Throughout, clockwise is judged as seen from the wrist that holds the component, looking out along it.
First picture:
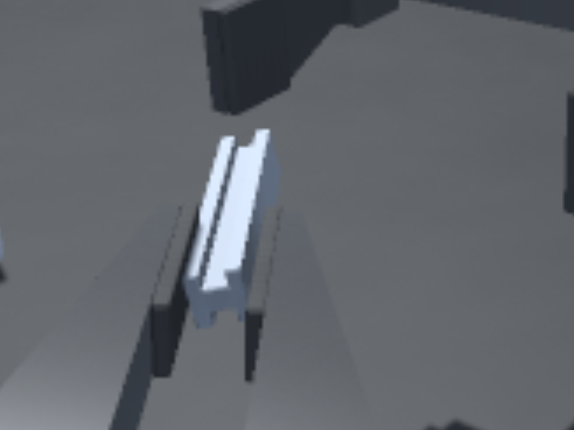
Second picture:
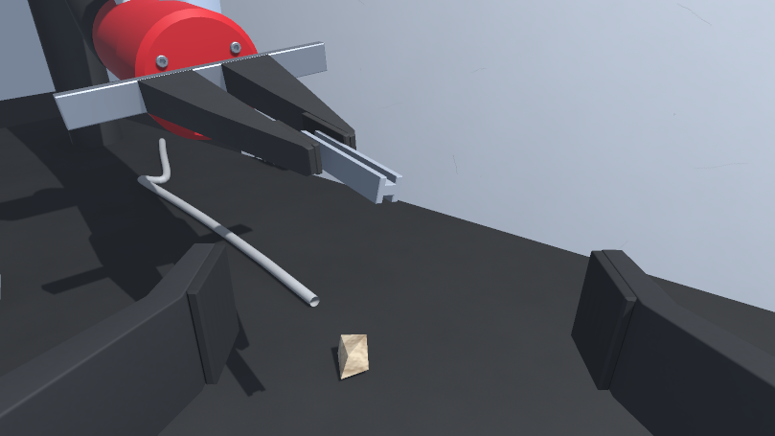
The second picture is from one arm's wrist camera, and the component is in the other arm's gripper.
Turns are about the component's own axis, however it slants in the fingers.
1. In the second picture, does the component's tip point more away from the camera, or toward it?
Toward

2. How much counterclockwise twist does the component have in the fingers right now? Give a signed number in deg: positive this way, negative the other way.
15.3
